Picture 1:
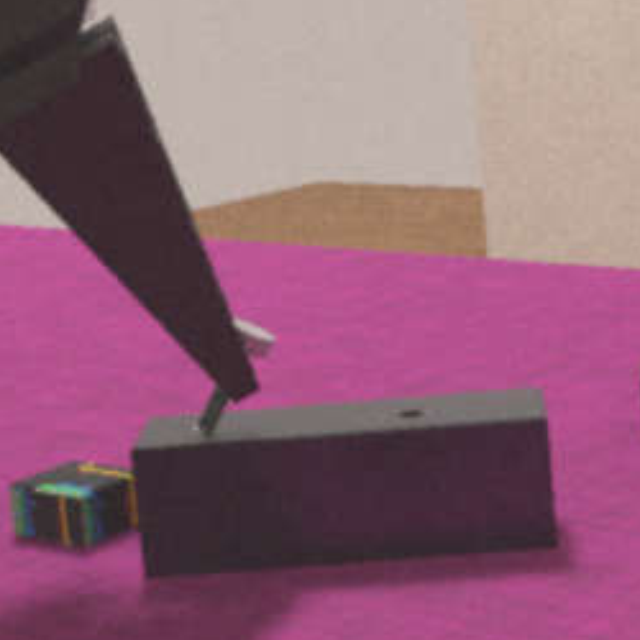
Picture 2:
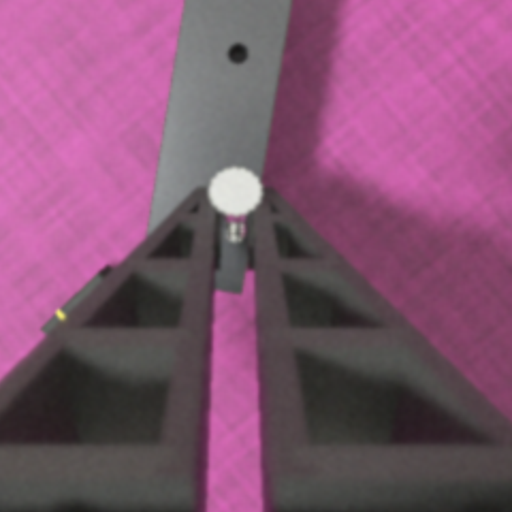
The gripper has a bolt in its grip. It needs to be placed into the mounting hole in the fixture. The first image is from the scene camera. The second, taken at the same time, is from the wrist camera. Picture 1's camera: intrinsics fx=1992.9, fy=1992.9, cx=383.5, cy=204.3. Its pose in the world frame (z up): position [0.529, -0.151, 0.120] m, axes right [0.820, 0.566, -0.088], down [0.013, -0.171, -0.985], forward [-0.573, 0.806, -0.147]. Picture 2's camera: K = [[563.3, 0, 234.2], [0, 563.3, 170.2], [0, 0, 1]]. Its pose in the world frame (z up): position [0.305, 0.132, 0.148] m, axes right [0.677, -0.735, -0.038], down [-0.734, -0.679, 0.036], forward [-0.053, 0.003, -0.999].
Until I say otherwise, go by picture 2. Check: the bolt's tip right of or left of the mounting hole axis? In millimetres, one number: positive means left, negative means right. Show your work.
Tip at (235, 233), mounting hole at (238, 53)
Gap along the axis ≈ 1.0 mm
Pushed straight in, it lands at (235, 232)
Its miss has a component of 2.7 px left
Scale that way ≈ 4.58 px/mm
Offset = 2.7 / 4.58 = 0.6 mm
Answer: 0.6
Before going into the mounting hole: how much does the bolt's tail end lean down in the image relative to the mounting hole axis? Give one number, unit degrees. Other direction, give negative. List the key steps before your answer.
Tip at (235, 233)
20 mm back along its center line: (235, 194)
If it were straight, that would be at (231, 249)
The difference has a component of 53.4 px up in the image
At about 5.4 px/mm, that's 53.4 / 5.4 = 9.9 mm
Its tail end leans asin(9.9 / 20) = 30° that way, so its tip points down in the image
Answer: -30
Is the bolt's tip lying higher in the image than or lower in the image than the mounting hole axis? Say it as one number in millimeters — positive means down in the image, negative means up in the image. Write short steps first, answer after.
Tip at (235, 233), mounting hole at (238, 53)
Gap along the axis ≈ 1.0 mm
Pushed straight in, it lands at (235, 232)
Its miss has a component of 179.1 px down in the image
Scale that way ≈ 4.58 px/mm
Offset = 179.1 / 4.58 = 39.1 mm
Answer: 39.1
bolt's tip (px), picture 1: (204, 432)
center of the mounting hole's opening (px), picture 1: (411, 414)
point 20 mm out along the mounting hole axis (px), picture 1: (402, 310)
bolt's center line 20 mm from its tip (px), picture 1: (247, 336)
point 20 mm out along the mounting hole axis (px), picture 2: (234, 34)
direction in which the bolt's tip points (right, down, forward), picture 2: [0.00, 0.46, 0.89]
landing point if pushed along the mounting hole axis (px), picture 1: (204, 438)
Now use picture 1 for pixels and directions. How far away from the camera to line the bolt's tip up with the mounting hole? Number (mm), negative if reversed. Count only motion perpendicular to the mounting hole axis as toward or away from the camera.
2.5
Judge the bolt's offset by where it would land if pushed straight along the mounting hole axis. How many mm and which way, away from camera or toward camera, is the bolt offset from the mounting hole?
2.5 mm toward the camera.
